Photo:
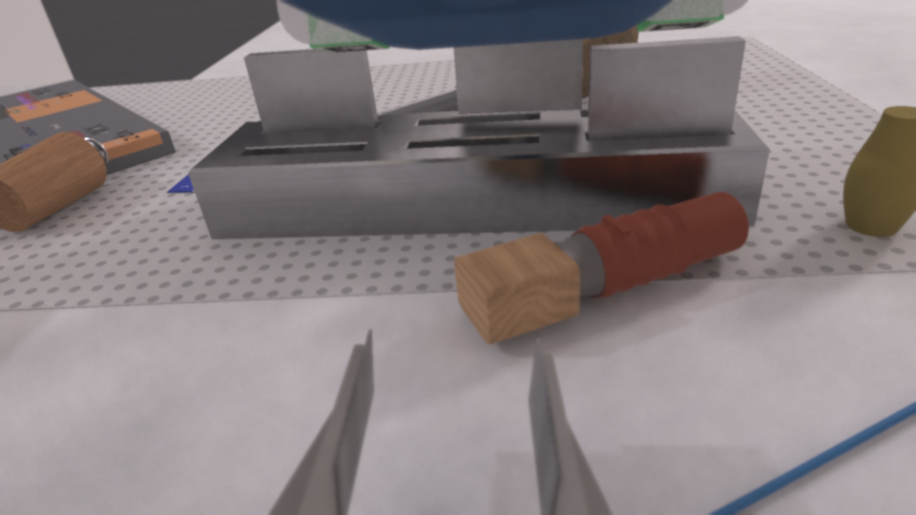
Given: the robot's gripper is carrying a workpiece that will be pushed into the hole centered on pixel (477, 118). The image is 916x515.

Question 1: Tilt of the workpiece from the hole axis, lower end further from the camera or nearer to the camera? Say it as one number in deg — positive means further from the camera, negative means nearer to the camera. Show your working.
If it were straight, the workpiece would be seen about 72° from end-on
It's seen about 78° from end-on
Its upper end leans 78 - 72 = 6° further from the camera, so its lower end points nearer to the camera
=> -6

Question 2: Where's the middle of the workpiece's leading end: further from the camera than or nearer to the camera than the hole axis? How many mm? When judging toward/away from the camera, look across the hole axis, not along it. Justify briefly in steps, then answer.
Lower end at (519, 110), hole at (477, 118)
Gap along the axis ≈ 3.6 mm
Pushed straight in, it lands at (520, 118)
Its miss has a component of 2.8 px nearer to the camera
Scale that way ≈ 0.82 px/mm
Offset = 2.8 / 0.82 = 3.4 mm
=> nearer, 3.4 mm

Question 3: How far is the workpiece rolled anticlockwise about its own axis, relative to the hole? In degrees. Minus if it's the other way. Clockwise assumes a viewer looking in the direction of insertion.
-5

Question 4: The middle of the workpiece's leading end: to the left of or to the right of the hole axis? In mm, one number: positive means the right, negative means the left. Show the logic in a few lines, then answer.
Lower end at (519, 110), hole at (477, 118)
Gap along the axis ≈ 3.6 mm
Pushed straight in, it lands at (520, 118)
Its miss has a component of 42.3 px to the right
Scale that way ≈ 2.47 px/mm
Offset = 42.3 / 2.47 = 17.1 mm
=> 17.1

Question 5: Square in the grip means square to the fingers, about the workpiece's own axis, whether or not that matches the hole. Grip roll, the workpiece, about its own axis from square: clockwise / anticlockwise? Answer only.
clockwise

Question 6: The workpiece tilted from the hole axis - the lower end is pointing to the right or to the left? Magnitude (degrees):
0 degrees
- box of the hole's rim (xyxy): [416, 112, 539, 125]
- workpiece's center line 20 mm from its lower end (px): (517, 57)
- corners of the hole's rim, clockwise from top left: (419, 118), (538, 112), (539, 119), (416, 125)
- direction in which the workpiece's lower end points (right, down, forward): [0.08, 0.90, 0.44]
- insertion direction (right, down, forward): [0.09, 0.85, 0.53]
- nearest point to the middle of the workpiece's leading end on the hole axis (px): (477, 110)
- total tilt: 6 degrees
